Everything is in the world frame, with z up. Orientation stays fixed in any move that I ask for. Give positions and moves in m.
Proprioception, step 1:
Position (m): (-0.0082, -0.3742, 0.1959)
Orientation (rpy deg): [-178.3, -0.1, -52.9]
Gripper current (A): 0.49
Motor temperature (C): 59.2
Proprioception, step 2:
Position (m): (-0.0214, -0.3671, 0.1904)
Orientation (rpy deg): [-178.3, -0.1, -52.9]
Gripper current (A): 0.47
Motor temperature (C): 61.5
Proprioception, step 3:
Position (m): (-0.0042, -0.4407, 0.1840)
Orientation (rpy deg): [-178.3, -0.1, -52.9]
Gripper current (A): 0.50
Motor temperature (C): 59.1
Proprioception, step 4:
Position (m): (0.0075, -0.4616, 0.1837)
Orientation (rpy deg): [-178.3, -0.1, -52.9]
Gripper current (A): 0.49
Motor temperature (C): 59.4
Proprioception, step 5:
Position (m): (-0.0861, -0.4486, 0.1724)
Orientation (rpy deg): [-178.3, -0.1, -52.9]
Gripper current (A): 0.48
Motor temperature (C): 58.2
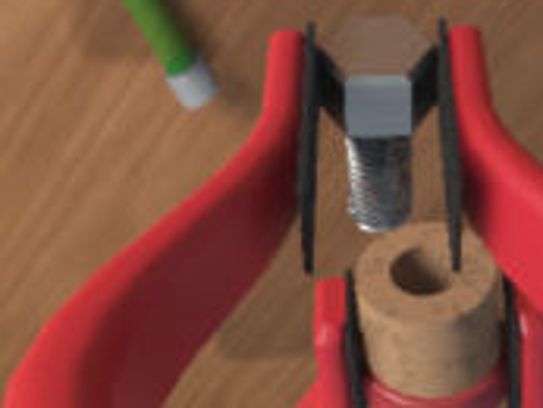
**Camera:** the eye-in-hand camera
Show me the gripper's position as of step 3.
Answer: (-0.0042, -0.4407, 0.1840)
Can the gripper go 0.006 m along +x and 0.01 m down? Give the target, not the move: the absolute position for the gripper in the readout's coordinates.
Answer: (-0.0801, -0.4486, 0.1624)
